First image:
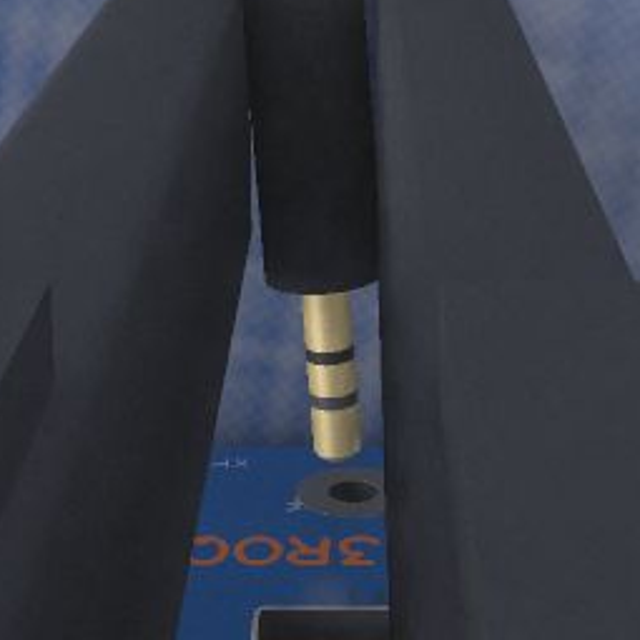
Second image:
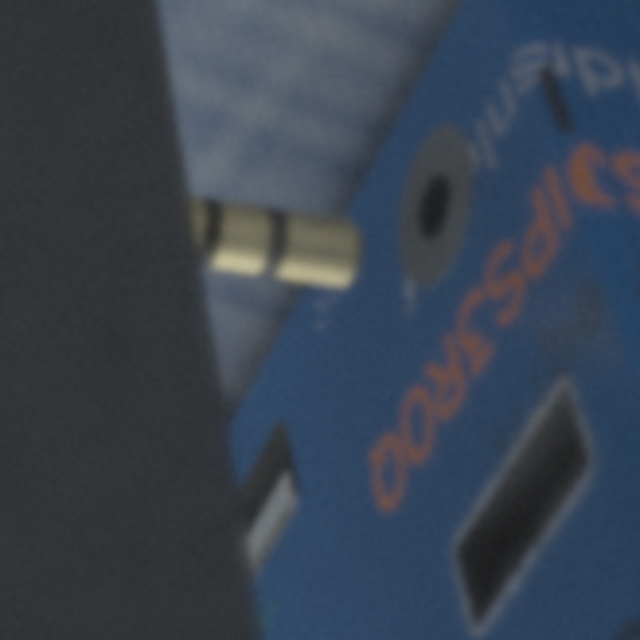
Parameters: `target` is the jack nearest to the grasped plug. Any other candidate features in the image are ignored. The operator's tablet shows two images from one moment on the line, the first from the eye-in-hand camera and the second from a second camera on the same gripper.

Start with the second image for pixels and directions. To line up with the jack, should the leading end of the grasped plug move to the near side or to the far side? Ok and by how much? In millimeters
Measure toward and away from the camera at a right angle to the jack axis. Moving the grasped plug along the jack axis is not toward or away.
2 mm to the far side
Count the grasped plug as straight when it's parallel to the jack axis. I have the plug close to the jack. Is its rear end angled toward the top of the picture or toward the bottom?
Bottom
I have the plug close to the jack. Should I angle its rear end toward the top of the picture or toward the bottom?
Top
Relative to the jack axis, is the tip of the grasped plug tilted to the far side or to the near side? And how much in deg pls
3° to the near side
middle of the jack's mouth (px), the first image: (353, 491)
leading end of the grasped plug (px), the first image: (338, 454)
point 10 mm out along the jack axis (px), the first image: (353, 369)
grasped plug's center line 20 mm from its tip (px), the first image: (318, 195)
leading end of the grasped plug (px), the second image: (355, 254)
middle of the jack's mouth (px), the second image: (435, 205)
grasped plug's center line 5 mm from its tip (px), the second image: (263, 240)
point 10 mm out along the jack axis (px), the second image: (260, 168)
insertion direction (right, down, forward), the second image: [0.96, 0.21, 0.16]
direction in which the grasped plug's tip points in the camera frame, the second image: [0.98, 0.16, 0.11]
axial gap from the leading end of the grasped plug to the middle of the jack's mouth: 5 mm
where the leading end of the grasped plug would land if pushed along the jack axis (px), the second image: (440, 271)
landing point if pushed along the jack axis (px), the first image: (338, 514)
